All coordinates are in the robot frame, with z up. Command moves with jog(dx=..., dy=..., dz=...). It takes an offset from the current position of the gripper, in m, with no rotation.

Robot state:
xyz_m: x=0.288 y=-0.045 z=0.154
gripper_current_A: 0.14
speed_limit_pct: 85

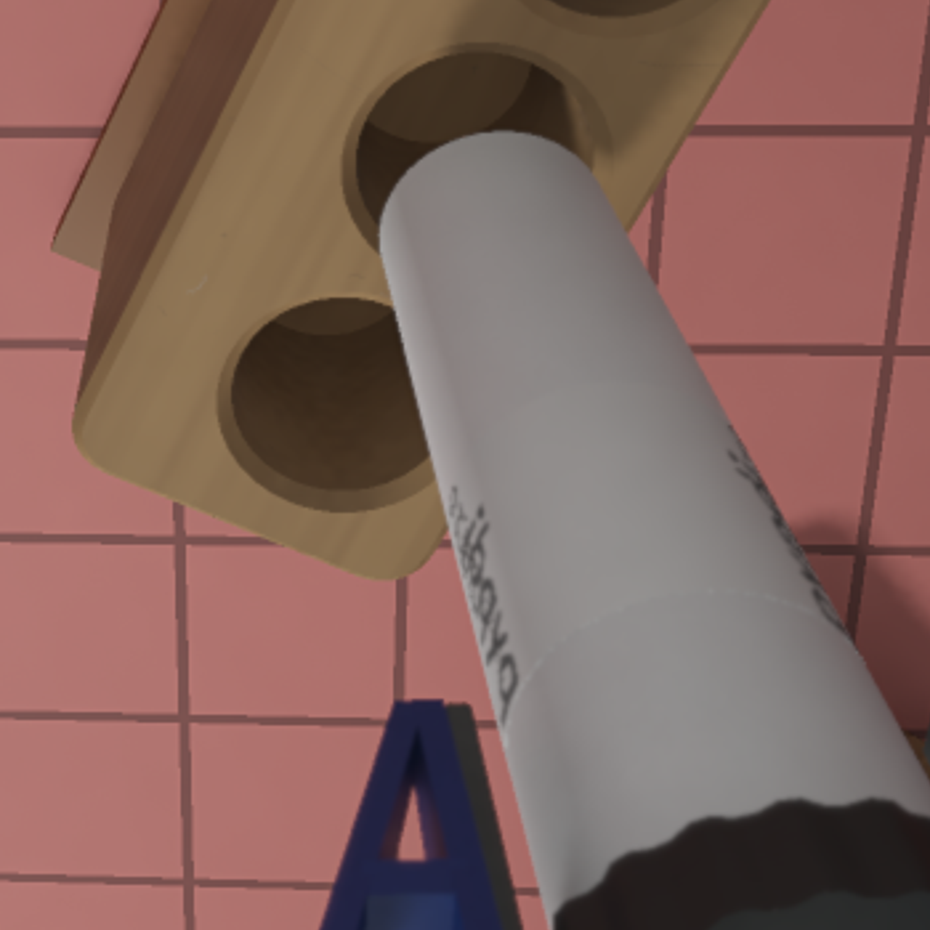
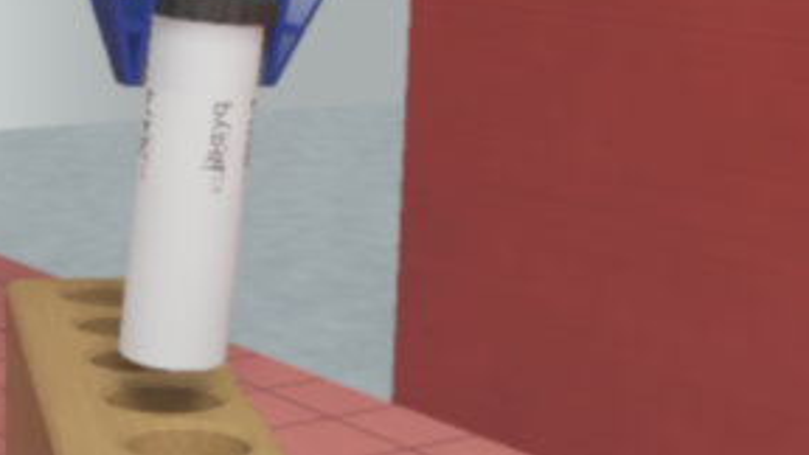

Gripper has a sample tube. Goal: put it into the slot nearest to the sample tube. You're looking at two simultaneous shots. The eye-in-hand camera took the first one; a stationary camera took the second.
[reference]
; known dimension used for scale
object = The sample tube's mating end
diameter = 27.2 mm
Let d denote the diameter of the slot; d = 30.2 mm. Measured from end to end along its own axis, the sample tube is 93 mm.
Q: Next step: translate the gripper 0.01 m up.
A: jog(dx=0.000, dy=0.000, dz=0.010)
